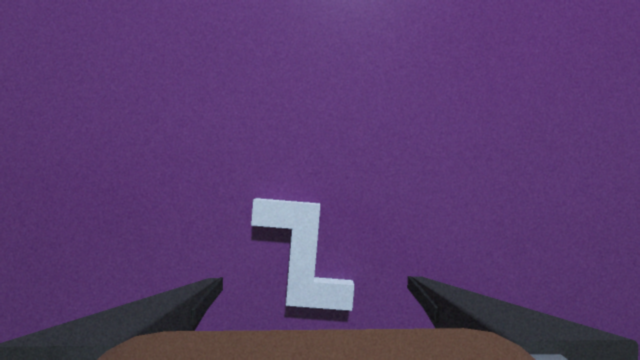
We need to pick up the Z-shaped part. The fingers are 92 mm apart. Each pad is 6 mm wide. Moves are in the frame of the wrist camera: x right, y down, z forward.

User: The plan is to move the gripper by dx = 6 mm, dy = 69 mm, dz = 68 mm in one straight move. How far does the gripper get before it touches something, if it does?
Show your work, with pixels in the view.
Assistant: Path of the gripper's tip: (315, 282) to (324, 344)
Height above the table: 81 mm to 14 mm
Nothing is in the way.
Answer: All the way

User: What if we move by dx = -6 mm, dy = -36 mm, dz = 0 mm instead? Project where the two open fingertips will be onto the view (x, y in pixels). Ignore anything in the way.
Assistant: (211, 211) and (395, 210)

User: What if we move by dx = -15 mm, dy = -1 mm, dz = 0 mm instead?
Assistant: (194, 281) and (378, 279)

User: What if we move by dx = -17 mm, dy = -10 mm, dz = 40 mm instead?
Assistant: (217, 245) and (362, 244)

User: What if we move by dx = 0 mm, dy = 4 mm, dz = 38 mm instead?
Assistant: (243, 268) and (389, 267)

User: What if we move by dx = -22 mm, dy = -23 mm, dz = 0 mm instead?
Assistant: (179, 237) and (364, 236)

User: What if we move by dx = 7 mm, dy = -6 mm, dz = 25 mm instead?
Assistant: (249, 258) and (406, 257)

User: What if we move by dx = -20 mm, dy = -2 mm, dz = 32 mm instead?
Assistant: (207, 261) and (358, 260)

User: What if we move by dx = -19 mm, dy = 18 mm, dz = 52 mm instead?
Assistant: (220, 282) and (356, 281)
